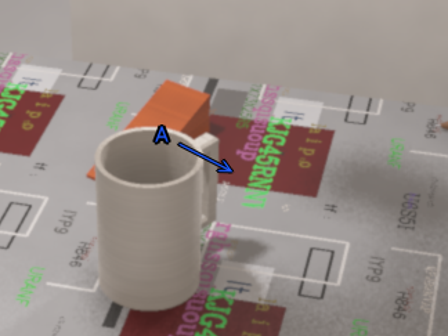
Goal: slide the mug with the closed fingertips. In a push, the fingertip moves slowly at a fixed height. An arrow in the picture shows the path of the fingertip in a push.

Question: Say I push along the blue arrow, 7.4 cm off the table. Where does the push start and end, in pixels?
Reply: From (179, 144) to (230, 170)

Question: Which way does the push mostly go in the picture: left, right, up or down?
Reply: right

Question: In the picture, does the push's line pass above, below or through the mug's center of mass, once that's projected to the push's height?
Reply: Above it

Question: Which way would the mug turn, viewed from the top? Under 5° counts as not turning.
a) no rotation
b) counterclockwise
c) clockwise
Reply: c
